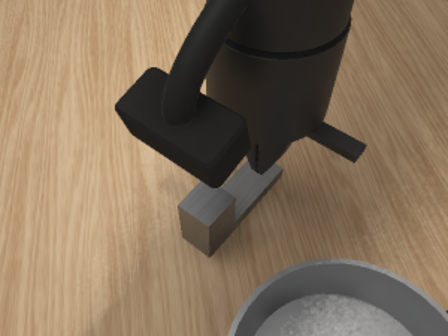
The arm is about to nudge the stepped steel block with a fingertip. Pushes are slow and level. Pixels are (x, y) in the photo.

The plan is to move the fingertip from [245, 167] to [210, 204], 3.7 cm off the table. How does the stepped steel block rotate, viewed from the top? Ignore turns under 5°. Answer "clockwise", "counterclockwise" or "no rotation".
no rotation
